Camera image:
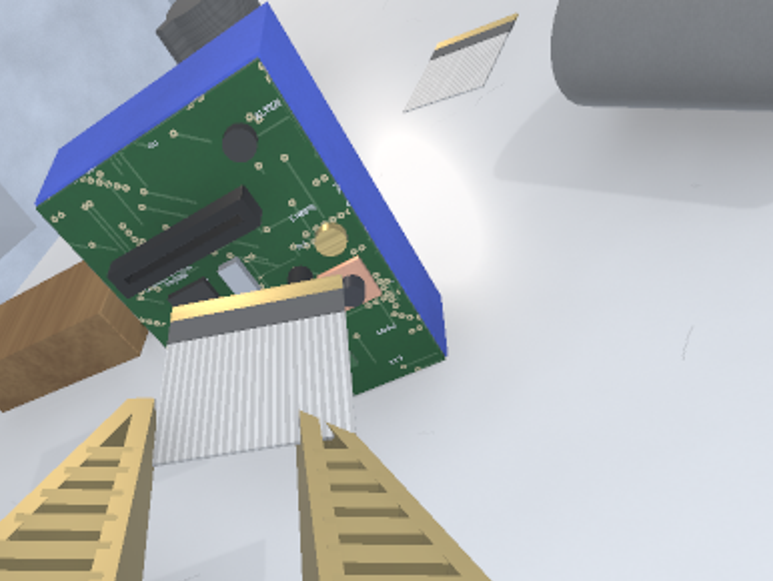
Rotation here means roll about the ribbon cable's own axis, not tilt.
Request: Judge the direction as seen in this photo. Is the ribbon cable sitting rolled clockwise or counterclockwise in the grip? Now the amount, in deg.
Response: 15 degrees counterclockwise
